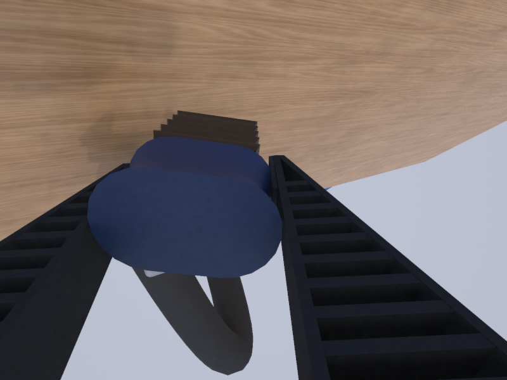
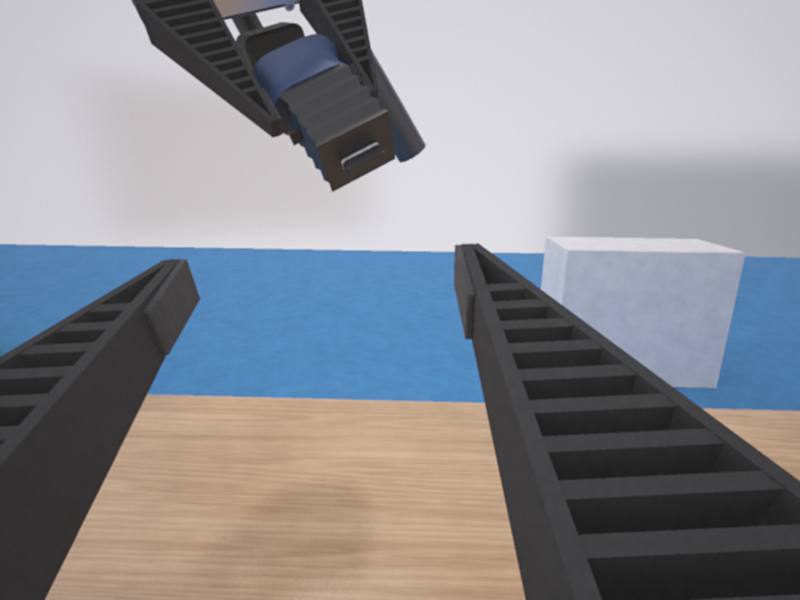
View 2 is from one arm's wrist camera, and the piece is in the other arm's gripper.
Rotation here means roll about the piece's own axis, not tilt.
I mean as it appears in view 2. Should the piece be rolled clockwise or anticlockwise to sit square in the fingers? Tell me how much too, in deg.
clockwise, 11°
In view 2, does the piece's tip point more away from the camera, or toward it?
toward
